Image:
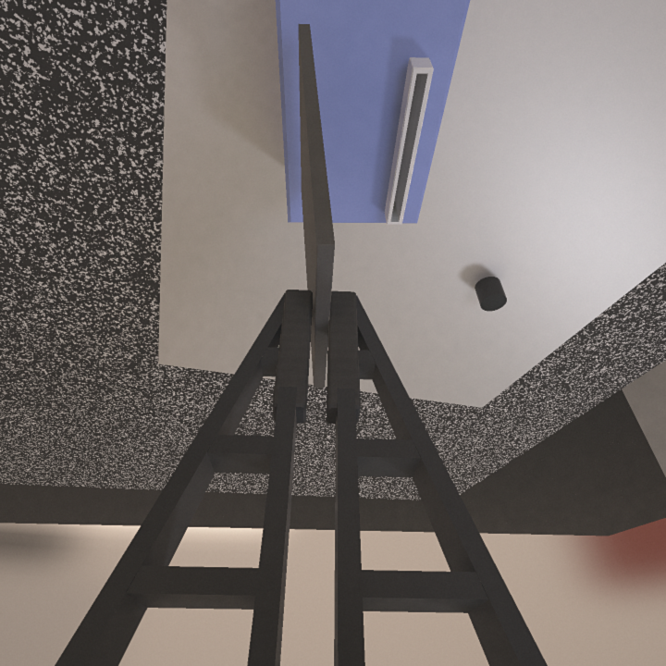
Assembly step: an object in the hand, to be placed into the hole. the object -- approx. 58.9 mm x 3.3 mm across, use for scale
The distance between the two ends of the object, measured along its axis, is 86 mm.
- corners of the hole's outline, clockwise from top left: (416, 73), (428, 73), (399, 221), (390, 221)
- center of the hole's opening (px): (406, 158)
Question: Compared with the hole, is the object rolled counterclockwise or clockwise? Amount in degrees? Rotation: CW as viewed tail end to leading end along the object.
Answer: 0 degrees
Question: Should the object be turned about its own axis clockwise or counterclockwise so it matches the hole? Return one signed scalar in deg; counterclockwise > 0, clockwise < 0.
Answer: 0
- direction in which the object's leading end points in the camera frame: [-0.08, -0.84, 0.53]
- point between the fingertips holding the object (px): (320, 299)
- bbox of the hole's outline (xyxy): [390, 73, 428, 221]
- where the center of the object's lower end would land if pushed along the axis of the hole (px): (304, 116)
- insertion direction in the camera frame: [-0.04, -0.80, 0.60]
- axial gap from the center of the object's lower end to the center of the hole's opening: 4 mm
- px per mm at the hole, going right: 2.7
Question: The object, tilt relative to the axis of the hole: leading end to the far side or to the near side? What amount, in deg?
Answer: near side, 5 degrees
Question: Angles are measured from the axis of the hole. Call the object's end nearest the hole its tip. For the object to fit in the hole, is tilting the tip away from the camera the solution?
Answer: Yes
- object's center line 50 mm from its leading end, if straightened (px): (304, 215)
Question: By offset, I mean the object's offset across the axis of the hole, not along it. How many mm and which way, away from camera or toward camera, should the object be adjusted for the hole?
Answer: 23 mm away from the camera.
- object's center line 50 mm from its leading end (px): (313, 226)
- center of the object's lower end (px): (304, 122)
